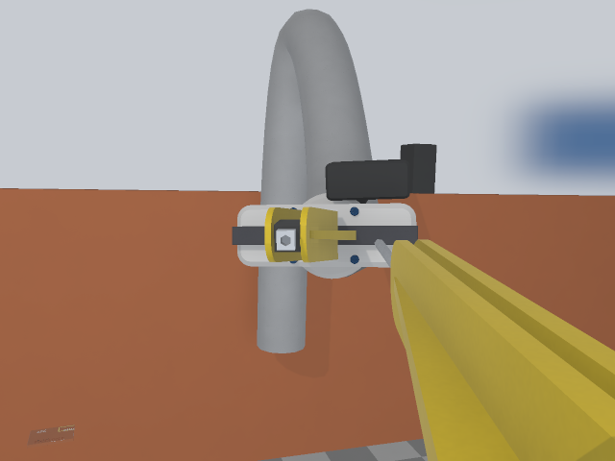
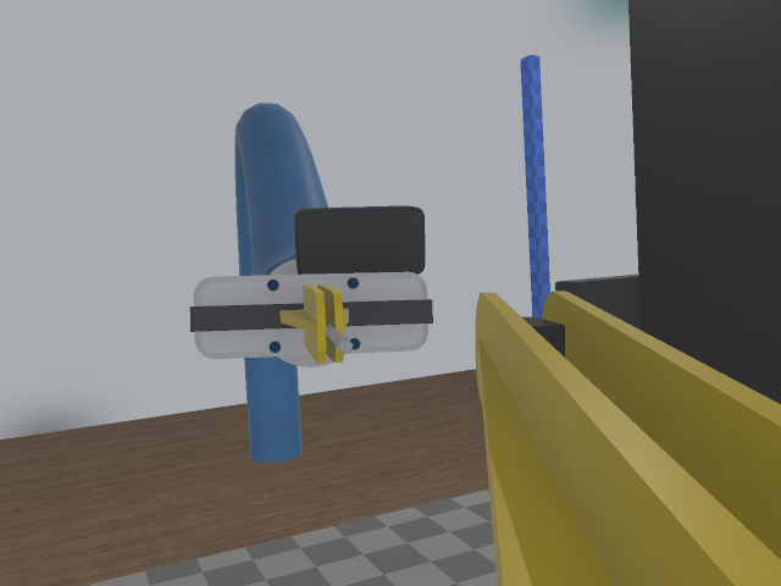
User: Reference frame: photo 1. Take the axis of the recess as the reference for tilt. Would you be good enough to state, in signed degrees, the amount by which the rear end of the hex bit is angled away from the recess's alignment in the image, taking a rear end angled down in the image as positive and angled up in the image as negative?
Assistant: +2.1°
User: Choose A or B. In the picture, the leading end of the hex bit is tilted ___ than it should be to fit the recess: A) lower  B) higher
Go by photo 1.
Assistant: B
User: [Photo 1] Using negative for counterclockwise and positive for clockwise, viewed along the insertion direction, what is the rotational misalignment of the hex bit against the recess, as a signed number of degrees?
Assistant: -20.6°
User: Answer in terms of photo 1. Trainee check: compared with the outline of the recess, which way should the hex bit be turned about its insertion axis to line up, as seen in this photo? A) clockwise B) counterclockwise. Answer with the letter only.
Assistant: A
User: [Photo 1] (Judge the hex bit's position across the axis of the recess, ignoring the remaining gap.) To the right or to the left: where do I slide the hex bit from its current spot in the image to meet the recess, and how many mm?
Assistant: To the left, 31.1 mm
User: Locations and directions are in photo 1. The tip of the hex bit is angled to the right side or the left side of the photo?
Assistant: It is angled to the left side.
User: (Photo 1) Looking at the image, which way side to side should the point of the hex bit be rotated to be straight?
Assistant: Right
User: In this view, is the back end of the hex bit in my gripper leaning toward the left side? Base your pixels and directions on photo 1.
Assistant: No
